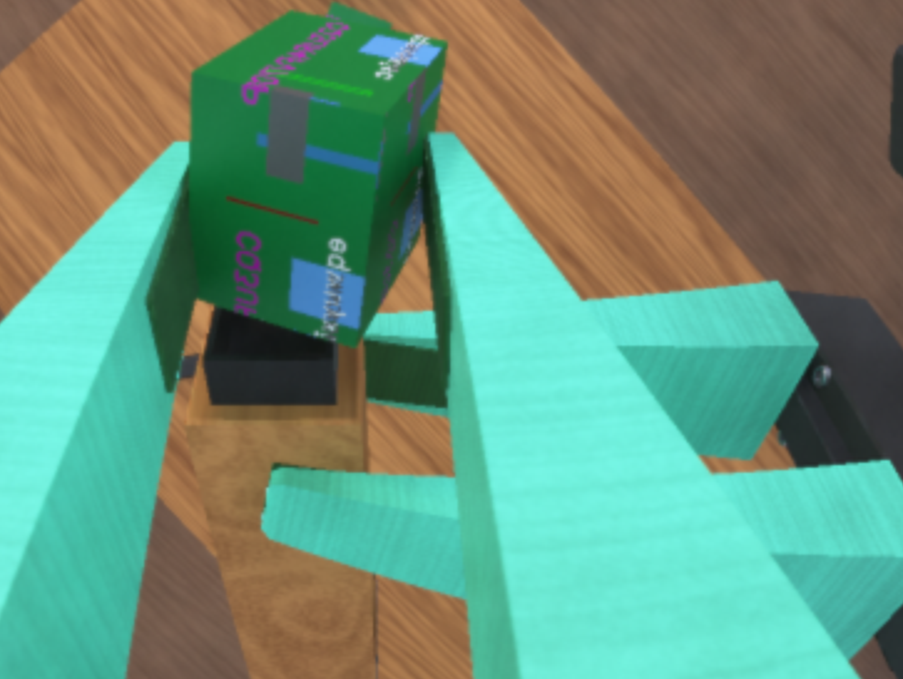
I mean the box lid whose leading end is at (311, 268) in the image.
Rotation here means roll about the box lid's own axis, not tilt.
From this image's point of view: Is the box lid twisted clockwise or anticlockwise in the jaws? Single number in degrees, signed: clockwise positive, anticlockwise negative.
+19
